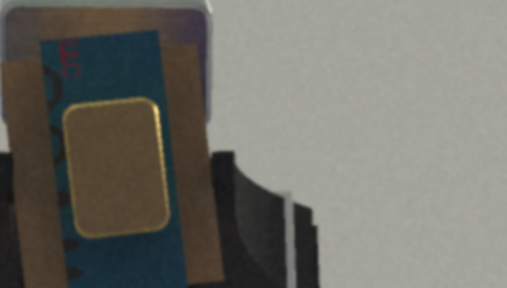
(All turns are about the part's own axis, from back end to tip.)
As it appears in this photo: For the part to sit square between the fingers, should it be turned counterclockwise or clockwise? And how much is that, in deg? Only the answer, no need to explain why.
Clockwise, 6°
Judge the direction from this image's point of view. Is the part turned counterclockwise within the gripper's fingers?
Yes
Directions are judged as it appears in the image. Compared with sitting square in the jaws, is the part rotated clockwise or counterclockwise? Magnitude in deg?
Counterclockwise, 6°
